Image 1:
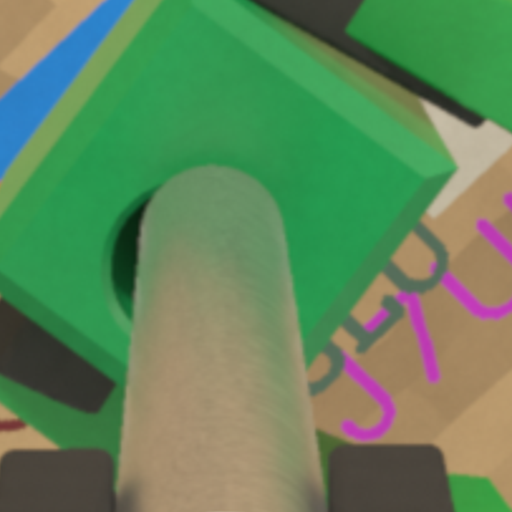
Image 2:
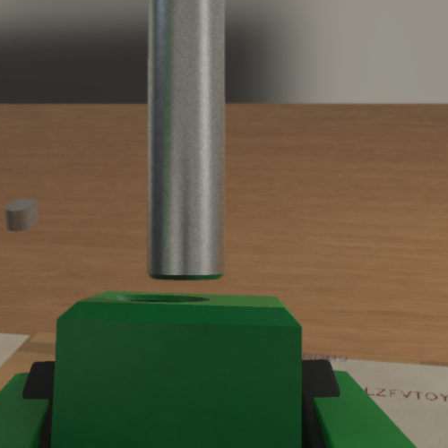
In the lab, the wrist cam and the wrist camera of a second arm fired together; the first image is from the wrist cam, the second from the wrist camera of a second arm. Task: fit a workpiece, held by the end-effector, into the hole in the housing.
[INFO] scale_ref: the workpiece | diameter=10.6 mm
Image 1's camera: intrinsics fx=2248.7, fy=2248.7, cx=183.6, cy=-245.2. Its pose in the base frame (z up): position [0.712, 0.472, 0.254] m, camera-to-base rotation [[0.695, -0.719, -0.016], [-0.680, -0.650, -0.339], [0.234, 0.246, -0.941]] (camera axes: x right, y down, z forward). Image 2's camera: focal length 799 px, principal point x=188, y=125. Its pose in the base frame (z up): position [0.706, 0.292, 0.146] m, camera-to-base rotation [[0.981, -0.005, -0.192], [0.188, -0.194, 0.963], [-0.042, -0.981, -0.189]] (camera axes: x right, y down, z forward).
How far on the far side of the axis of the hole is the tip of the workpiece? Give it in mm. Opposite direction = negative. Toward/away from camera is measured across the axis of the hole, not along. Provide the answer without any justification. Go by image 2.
0.5
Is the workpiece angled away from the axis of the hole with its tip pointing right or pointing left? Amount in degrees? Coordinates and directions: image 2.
Right, 1°
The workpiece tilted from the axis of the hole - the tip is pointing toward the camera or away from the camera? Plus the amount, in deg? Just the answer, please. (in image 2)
Away, 1°
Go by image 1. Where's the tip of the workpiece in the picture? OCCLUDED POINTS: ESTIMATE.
x=212, y=234
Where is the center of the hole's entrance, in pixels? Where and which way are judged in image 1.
x=192, y=270
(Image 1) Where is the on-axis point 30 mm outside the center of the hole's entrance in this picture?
x=189, y=387
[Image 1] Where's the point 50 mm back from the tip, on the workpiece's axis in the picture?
x=220, y=479
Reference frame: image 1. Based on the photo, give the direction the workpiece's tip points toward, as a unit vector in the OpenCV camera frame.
[0.00, -0.04, 1.00]
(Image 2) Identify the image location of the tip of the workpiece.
x=185, y=278
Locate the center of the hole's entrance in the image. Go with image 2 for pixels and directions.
x=157, y=298
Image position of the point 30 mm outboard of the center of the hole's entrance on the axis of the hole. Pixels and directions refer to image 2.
x=164, y=76
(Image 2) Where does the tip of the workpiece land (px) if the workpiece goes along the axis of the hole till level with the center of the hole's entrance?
x=185, y=298
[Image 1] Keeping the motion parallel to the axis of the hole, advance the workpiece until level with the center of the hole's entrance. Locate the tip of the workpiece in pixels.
x=212, y=226
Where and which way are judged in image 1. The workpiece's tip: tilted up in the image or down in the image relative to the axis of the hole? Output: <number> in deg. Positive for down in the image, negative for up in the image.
-2
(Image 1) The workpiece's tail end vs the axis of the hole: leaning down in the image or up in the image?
Down
